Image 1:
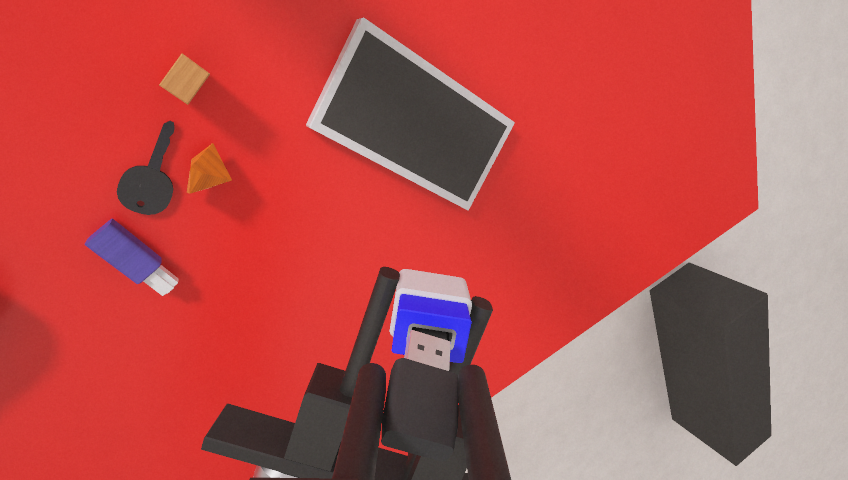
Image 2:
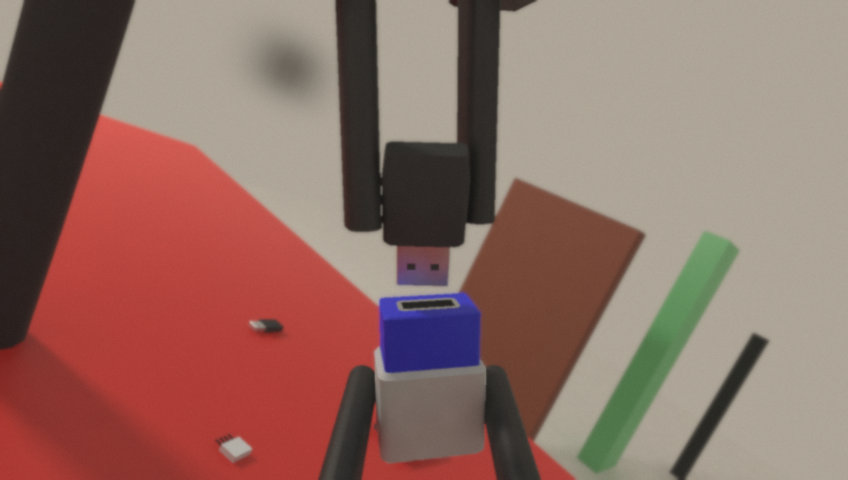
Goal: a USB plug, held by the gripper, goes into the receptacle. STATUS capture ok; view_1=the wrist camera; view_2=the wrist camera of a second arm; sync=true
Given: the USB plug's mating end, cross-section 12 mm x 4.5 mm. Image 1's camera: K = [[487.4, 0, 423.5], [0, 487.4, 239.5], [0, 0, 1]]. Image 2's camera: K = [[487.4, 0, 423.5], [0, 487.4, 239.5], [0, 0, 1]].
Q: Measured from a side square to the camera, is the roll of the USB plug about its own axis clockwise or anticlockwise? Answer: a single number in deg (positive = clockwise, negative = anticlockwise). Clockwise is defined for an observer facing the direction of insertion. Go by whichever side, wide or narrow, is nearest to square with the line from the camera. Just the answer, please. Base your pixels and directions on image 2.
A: 0
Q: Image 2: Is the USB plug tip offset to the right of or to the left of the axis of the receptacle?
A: left
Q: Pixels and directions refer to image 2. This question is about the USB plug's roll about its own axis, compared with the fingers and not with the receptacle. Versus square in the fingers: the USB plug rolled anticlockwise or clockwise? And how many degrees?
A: 18° clockwise
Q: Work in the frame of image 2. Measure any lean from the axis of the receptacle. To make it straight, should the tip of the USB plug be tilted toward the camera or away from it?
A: The tip should be tilted 21° toward the camera.
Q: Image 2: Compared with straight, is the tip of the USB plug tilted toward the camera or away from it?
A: The tip is tilted 21° away from the camera.
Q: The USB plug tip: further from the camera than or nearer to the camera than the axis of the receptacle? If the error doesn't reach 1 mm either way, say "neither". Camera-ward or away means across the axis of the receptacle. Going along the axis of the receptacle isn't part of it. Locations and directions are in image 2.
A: further
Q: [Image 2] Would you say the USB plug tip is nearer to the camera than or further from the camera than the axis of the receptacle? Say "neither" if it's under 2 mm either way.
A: neither
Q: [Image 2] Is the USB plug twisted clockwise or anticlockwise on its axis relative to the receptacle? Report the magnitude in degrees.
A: 10° clockwise
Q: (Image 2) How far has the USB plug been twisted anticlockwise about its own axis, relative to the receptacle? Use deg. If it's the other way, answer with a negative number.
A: -10
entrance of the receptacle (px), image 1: (431, 337)
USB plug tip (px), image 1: (428, 340)
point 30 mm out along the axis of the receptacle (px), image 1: (433, 392)
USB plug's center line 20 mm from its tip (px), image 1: (422, 398)
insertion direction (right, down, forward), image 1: [0.00, -0.25, 0.97]
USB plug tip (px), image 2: (422, 280)
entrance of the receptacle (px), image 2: (427, 304)
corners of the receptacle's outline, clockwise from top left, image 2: (400, 302), (451, 299), (455, 306), (403, 309)
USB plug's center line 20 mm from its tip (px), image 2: (424, 207)
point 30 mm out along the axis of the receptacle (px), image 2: (427, 176)
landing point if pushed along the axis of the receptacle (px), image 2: (422, 302)
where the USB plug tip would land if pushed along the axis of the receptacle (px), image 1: (428, 332)
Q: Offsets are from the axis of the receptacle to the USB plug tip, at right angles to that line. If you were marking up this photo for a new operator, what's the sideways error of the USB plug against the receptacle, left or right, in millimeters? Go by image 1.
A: Left, 0.7 mm
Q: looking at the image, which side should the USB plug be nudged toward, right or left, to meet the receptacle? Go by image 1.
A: right
